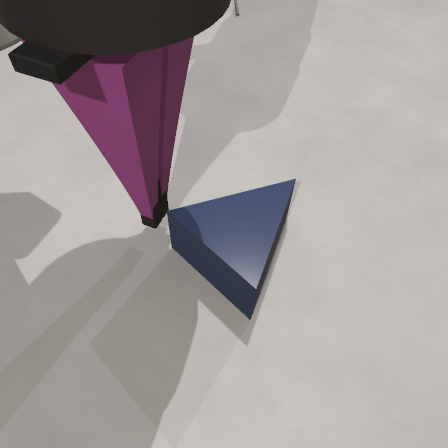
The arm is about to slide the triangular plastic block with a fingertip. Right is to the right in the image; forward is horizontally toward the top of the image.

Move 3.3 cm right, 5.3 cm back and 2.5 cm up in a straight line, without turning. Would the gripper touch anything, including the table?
Yes.
